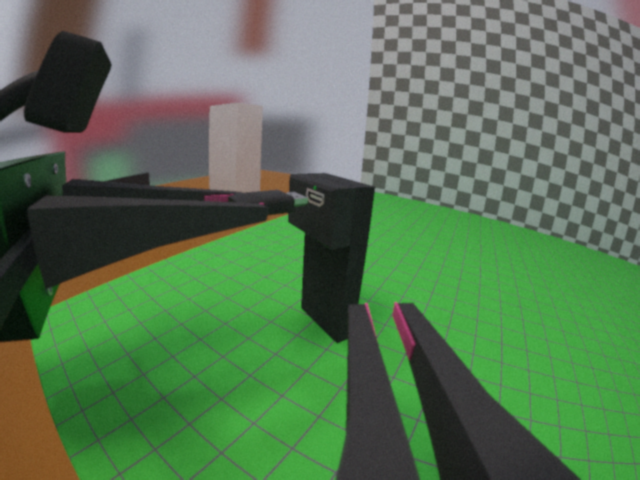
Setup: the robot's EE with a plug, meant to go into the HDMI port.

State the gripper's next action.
It's lined up and straight, so slide it straight in.
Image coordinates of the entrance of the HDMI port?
x=314, y=197
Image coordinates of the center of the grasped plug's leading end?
x=301, y=199
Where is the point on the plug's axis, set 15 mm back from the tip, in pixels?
x=274, y=201
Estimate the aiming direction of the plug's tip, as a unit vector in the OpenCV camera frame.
[0.83, -0.16, 0.54]
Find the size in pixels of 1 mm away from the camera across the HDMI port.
1.0
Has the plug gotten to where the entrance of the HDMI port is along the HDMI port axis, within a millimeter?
No
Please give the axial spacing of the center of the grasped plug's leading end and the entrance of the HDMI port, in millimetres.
8.5
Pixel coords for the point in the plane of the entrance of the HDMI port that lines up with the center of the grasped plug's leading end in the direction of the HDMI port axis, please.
x=314, y=197
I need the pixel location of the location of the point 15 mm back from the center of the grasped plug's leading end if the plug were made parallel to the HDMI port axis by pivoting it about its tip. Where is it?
x=274, y=201
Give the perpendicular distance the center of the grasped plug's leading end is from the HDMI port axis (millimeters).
0.1
